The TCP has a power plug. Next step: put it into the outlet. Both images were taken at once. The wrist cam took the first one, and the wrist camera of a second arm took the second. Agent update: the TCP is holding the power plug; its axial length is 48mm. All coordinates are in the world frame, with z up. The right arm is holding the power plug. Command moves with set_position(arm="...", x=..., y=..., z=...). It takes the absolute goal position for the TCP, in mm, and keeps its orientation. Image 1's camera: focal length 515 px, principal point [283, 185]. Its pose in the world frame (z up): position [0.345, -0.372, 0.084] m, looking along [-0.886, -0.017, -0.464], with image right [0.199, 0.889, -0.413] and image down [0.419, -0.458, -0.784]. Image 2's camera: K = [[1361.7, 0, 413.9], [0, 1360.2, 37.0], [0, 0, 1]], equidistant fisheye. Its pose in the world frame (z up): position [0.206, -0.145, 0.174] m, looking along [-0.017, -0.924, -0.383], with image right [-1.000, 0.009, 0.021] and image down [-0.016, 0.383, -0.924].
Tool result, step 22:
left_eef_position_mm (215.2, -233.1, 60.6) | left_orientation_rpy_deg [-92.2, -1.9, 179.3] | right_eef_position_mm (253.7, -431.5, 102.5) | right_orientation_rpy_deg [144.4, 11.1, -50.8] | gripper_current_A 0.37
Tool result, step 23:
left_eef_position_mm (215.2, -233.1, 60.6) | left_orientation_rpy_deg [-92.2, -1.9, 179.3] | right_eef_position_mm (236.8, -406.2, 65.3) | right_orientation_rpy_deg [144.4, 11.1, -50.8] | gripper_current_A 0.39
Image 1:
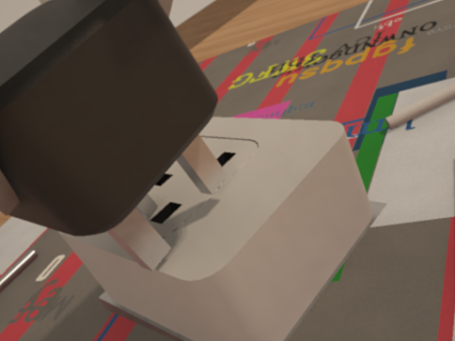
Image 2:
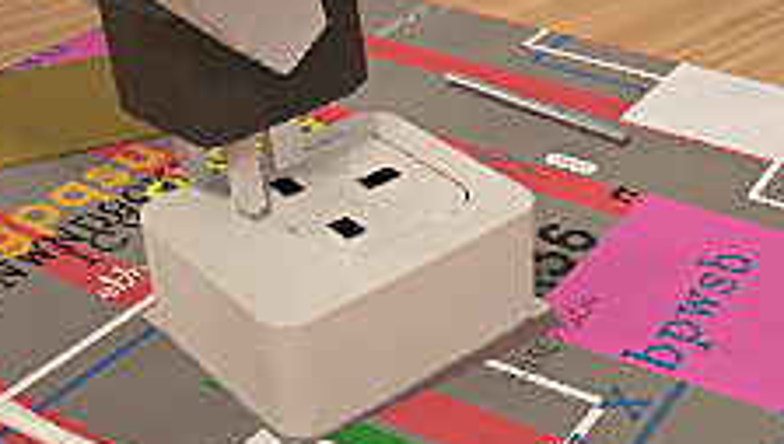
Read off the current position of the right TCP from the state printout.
(236.8, -406.2, 65.3)

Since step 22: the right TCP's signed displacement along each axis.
(-16.9, 25.3, -37.2)
